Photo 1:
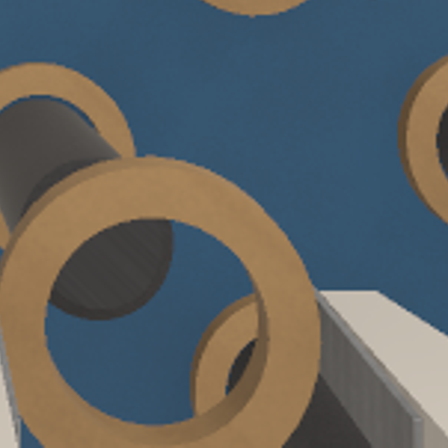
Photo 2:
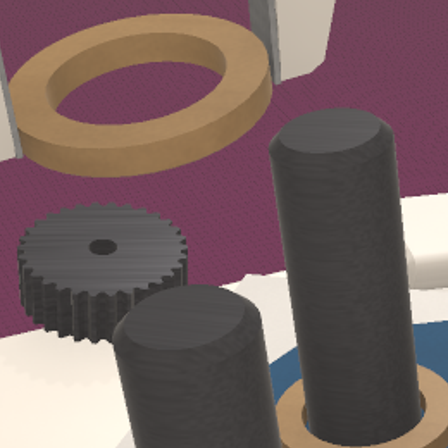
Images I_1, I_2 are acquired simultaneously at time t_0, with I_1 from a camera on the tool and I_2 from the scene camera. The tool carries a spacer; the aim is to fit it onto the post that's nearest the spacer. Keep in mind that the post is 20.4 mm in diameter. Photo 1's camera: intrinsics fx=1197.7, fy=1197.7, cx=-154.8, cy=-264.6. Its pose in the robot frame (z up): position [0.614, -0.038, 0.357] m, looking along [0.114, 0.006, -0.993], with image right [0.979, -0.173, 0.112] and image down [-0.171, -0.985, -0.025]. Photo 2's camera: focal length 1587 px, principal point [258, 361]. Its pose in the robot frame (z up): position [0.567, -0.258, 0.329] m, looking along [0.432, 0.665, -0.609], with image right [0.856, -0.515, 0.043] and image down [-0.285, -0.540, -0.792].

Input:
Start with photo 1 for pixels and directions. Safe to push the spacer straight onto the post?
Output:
Not yet. Swing the spacer's back end 2° to the right and 5° toward the top of the picture, pivoting on its leading end. Then slide it straight on.
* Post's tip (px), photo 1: [98, 242]
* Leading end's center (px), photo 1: [148, 314]
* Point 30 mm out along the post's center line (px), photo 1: [149, 316]
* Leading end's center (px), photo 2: [141, 106]
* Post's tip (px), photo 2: [184, 316]
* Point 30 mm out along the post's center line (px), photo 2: [145, 111]
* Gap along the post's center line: 31 mm
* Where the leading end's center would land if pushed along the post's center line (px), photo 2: [181, 315]
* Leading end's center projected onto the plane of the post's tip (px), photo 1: [96, 239]
